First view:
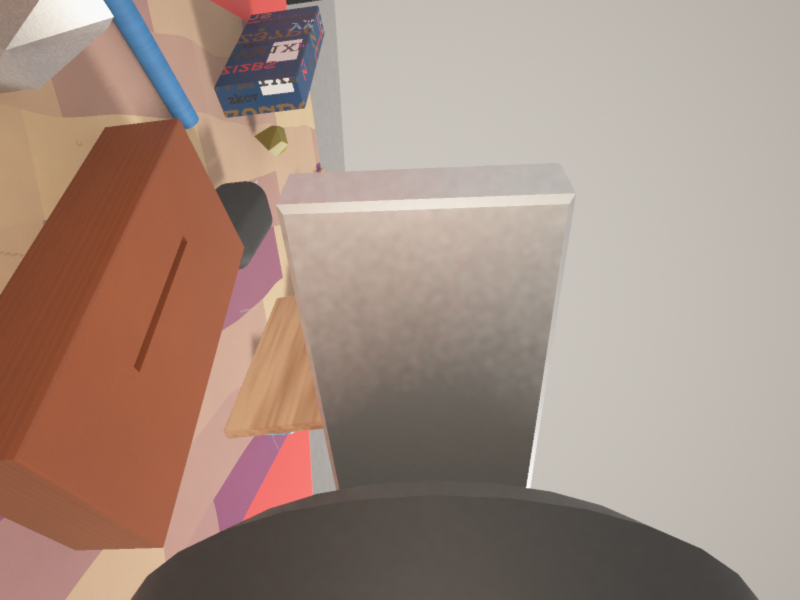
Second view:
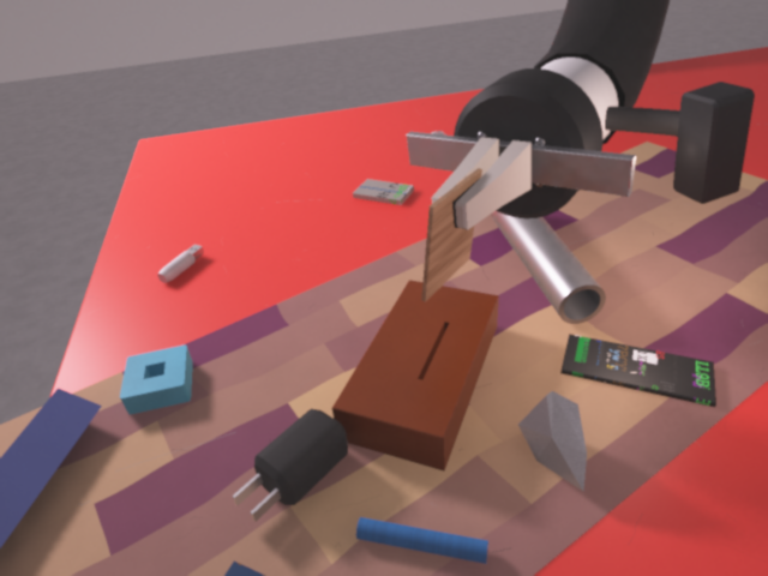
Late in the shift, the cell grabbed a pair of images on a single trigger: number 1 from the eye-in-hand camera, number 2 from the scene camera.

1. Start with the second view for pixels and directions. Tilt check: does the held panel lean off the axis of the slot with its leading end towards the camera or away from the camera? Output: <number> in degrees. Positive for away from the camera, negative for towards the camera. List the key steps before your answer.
Leading end at [446, 278]
50 mm back along its center line: [456, 196]
If it were straight, that would be at [445, 194]
The difference has a component of 1.6 px towards the camera
At about 0.98 px/mm, that's 1.6 / 0.98 = 1.6 mm
Its rear end leans asin(1.6 / 50) = 2° that way, so its leading end points away from the camera
Final answer: +2

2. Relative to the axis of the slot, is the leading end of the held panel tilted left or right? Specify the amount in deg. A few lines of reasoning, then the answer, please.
Leading end at [446, 278]
50 mm back along its center line: [456, 196]
If it were straight, that would be at [445, 194]
The difference has a component of 10.1 px right
At about 2.1 px/mm, that's 10.1 / 2.1 = 4.8 mm
Its rear end leans asin(4.8 / 50) = 6° that way, so its leading end points left
Final answer: 6° left

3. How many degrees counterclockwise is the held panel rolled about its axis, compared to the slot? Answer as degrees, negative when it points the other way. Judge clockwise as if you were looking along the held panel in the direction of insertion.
-14

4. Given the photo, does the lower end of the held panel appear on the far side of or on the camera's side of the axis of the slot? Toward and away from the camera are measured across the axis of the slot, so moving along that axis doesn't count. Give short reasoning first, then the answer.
The second view: leading end at [446, 278], slot at [434, 349]
The first view: leading end at [255, 359], slot at [163, 297]
Let g be the gap along the axis, d the offset away from the second view's camera, and s the offset to the right in the second view
s ≈ 7.2 mm
In the second view it looks 37.2 mm out along the axis: 0.73 g + 0.68 d - 0.01 s = 37.2
In the first view it looks 19.1 mm out along the axis: 0.87 g - 0.2 d - 0.45 s = 19.1
Solving: g = 30.7 mm, d = 21.9 mm
Final answer: Far side
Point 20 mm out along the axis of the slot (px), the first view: [232, 292]
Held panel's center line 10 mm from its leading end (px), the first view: [293, 353]
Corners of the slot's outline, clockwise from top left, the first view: [183, 235], [187, 242], [139, 372], [133, 366]
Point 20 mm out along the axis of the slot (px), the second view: [433, 320]
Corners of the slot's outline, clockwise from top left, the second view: [444, 321], [449, 322], [422, 380], [417, 378]
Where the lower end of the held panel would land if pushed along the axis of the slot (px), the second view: [447, 322]
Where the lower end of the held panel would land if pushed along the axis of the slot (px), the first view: [137, 367]

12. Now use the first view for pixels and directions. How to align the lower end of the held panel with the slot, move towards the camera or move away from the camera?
Away
